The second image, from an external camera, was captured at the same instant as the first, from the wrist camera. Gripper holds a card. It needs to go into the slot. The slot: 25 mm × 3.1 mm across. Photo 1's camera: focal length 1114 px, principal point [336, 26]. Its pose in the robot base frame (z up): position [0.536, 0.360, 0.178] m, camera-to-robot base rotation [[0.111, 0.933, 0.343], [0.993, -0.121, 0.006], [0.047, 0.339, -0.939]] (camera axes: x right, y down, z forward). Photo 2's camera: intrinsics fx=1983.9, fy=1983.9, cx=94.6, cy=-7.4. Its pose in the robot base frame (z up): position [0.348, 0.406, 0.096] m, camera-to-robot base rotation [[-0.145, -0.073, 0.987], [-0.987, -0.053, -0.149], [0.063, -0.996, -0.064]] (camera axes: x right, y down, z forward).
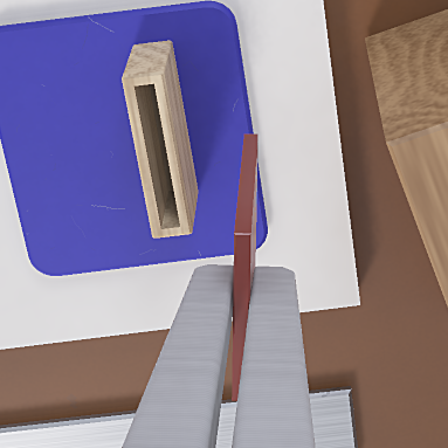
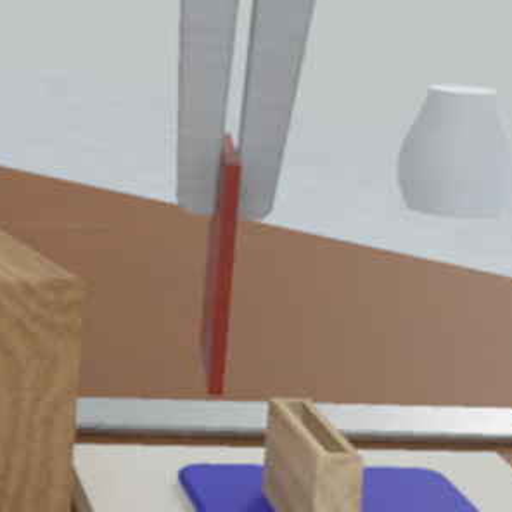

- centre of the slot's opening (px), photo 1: [157, 158]
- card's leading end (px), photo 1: [249, 205]
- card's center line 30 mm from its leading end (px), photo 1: [241, 311]
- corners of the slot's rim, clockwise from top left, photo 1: [134, 86], [154, 83], [180, 227], [161, 229]
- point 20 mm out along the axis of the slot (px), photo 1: [142, 223]
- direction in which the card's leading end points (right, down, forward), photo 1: [-0.04, -0.29, 0.95]
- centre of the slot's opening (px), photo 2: [314, 425]
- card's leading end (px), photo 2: [210, 369]
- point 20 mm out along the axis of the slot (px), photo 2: [324, 283]
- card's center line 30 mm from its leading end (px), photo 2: [227, 161]
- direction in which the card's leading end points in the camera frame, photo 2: [-0.07, 0.99, 0.11]
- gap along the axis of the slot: 5.7 mm
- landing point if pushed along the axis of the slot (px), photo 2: [208, 409]
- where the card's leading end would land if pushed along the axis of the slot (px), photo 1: [250, 188]

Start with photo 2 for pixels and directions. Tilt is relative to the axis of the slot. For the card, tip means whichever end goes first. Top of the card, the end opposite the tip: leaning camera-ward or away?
Camera-ward

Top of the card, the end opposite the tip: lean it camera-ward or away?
Away

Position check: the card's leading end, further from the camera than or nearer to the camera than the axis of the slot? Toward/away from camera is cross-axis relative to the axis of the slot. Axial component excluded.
further

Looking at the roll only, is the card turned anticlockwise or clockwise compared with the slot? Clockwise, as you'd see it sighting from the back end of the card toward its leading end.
clockwise

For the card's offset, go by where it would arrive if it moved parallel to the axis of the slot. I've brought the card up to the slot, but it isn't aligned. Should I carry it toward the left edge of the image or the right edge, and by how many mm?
The right edge, 14.9 mm

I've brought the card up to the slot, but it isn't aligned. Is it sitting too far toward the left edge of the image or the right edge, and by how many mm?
The left edge, 14.9 mm

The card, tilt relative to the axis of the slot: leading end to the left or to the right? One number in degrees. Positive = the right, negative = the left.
-1

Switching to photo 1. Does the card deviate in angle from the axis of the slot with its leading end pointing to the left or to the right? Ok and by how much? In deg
right, 1°

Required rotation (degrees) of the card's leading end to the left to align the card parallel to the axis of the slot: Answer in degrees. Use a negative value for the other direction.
1
